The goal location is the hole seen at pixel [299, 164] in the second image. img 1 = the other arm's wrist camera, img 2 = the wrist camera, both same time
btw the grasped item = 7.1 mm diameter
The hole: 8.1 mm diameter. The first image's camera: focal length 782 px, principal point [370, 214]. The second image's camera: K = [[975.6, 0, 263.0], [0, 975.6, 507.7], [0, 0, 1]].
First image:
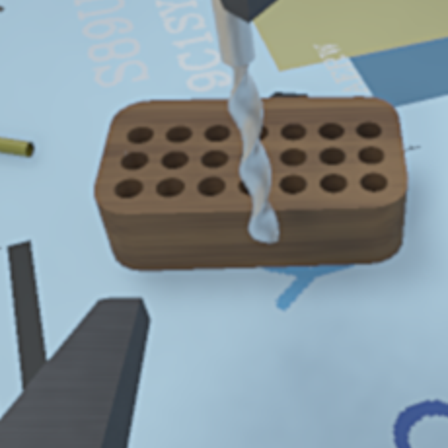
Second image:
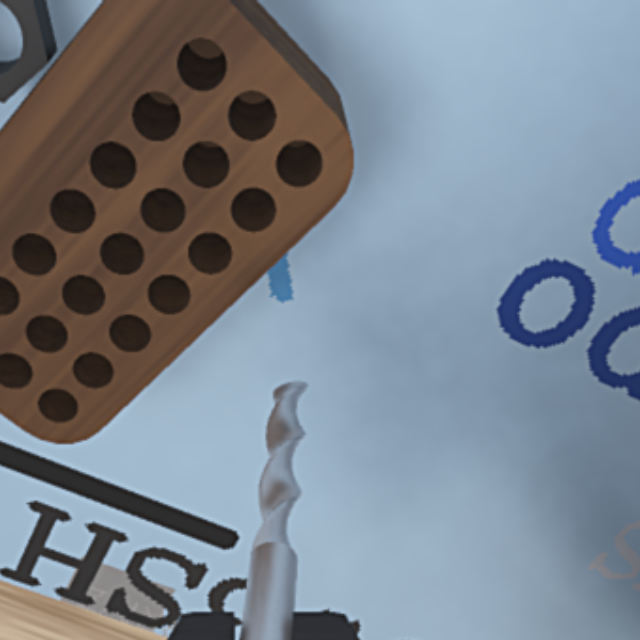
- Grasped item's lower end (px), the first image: [264, 236]
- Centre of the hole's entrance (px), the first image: [373, 182]
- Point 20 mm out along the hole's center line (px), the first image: [376, 127]
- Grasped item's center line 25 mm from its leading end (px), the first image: [252, 157]
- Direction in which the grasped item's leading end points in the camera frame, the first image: [0.01, 0.73, 0.68]
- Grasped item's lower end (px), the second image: [289, 389]
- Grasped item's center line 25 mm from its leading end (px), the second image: [283, 462]
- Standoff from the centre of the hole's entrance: 8.3 mm
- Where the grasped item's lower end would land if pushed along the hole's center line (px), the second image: [289, 368]
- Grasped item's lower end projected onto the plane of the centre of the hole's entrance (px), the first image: [266, 258]

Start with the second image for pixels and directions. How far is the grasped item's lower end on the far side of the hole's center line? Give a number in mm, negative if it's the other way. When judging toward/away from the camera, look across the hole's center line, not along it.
39.5

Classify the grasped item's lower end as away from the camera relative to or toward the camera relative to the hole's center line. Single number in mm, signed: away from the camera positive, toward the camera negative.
39.5

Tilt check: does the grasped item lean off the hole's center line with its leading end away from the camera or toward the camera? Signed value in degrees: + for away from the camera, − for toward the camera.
1

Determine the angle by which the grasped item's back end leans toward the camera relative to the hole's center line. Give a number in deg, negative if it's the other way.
1

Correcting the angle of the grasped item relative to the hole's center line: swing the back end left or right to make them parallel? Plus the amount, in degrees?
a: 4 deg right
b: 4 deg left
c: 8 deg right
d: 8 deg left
a

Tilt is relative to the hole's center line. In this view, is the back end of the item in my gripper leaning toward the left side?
Yes

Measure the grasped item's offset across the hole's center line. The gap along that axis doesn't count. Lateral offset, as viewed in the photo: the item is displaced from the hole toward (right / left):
Left

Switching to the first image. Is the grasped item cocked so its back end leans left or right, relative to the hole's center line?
Left

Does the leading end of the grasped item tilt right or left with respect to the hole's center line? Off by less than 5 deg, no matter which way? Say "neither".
neither
